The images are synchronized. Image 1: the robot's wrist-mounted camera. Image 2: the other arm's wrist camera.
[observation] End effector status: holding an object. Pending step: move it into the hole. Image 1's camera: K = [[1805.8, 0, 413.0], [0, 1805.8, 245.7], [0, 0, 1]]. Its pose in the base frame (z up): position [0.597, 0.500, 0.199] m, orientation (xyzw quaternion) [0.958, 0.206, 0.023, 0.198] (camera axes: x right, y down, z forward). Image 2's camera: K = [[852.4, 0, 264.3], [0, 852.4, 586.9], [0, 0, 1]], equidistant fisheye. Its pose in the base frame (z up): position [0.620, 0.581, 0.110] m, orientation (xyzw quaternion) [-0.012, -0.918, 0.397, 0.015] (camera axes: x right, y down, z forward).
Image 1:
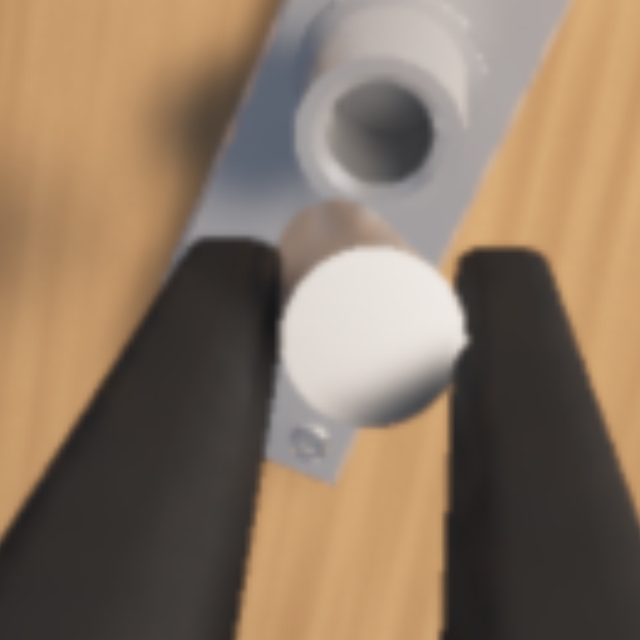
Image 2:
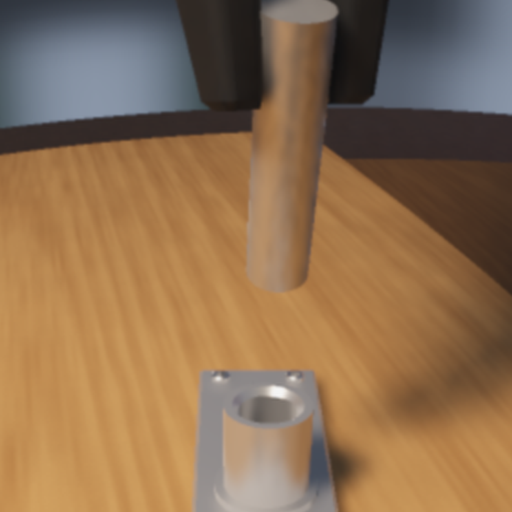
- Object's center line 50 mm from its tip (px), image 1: (371, 334)
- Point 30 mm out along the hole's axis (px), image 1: (360, 252)
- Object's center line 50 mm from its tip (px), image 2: (297, 20)
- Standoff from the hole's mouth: 26.3 mm
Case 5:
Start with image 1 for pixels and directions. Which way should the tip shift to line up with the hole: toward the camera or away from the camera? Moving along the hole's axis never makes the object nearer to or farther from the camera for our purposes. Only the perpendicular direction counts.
Toward
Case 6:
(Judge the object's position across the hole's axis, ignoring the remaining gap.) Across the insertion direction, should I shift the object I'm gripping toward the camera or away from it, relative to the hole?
I should shift it toward the camera.
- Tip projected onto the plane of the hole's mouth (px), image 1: (356, 160)
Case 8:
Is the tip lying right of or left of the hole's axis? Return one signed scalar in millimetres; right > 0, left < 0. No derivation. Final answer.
-1.9
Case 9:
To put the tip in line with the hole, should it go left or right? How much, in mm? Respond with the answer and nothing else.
Right, 1.9 mm
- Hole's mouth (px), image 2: (268, 404)
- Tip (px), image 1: (337, 261)
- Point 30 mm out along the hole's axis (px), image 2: (271, 259)
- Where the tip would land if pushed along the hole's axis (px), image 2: (273, 396)
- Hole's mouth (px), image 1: (379, 137)
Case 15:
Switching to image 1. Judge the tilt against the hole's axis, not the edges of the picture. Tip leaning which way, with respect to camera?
Away from the camera.
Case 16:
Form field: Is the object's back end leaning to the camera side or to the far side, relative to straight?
The back end leans 19° to the camera side.
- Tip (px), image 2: (277, 271)
